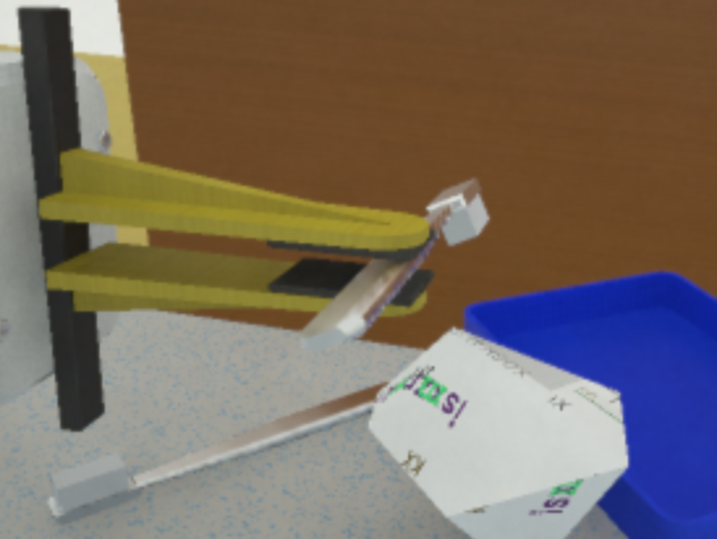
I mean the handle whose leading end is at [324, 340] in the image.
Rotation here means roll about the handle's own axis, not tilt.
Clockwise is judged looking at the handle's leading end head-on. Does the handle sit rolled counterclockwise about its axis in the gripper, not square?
Yes

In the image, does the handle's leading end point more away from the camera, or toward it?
Toward

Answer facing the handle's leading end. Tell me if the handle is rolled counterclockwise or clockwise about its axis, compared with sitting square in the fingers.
Counterclockwise

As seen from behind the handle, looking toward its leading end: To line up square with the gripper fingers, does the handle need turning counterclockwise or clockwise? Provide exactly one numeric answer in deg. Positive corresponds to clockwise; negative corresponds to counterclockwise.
-26
